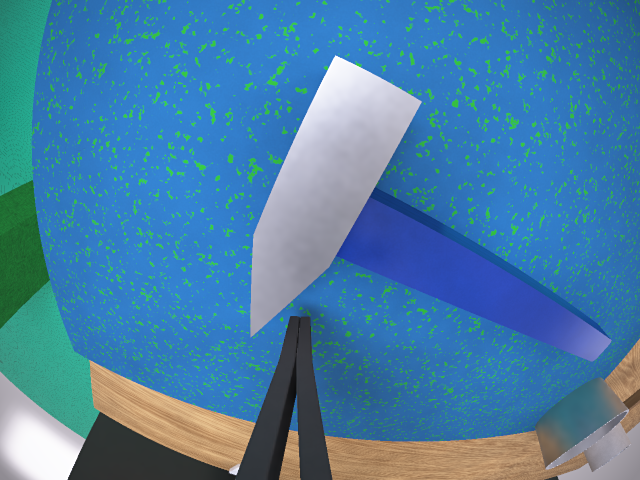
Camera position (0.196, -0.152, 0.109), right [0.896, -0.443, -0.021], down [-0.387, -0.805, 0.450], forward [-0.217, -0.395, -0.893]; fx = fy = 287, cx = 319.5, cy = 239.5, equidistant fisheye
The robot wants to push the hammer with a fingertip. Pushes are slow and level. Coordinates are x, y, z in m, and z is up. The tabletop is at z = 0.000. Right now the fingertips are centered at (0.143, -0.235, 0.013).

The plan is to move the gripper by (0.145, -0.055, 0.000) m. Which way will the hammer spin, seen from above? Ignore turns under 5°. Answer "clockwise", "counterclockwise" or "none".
counterclockwise
